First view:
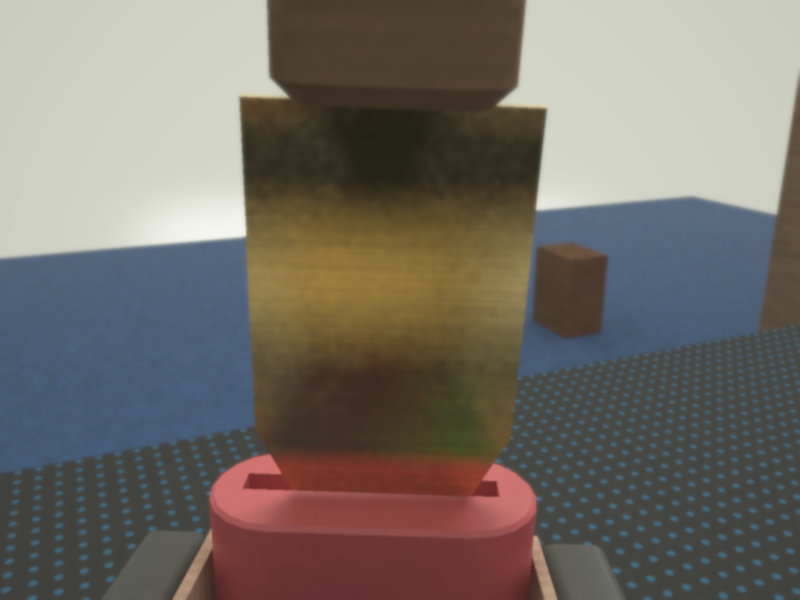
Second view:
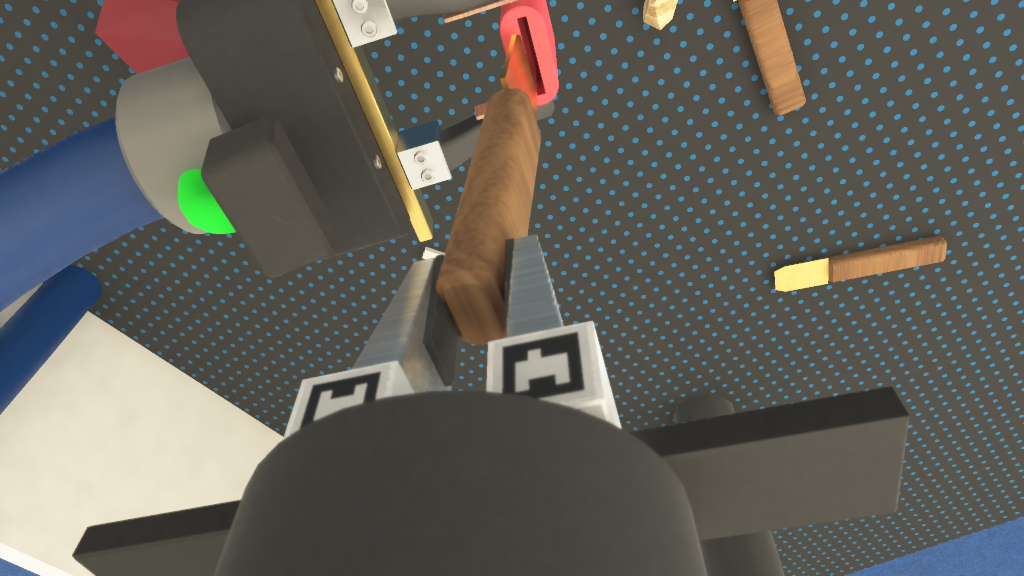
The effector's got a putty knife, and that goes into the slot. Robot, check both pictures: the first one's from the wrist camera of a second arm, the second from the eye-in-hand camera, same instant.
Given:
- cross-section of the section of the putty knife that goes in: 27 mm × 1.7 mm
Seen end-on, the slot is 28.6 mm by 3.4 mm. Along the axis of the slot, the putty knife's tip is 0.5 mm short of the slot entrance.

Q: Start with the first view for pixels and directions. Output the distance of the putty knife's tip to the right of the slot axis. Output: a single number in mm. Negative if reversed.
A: 1.1
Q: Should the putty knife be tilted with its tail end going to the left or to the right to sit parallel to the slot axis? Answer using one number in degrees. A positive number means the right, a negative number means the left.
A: -1
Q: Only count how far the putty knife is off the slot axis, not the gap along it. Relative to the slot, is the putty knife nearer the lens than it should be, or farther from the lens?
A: Nearer
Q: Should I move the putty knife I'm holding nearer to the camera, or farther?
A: I should move it farther.
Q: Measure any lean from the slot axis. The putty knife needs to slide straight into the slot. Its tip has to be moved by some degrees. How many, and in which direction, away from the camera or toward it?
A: 5 degrees, toward the camera.
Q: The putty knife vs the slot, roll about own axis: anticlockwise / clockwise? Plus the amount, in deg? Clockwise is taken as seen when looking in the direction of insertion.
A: 1° anticlockwise
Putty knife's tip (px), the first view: [381, 491]
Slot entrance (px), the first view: [371, 484]
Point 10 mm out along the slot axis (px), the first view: [372, 404]
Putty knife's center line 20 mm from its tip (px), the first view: [386, 327]
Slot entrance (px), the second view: [531, 57]
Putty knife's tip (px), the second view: [527, 62]
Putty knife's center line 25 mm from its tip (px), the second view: [520, 94]
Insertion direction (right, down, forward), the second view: [0.02, -0.63, 0.78]
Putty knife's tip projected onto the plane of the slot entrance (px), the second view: [527, 62]
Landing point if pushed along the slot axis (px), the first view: [381, 495]
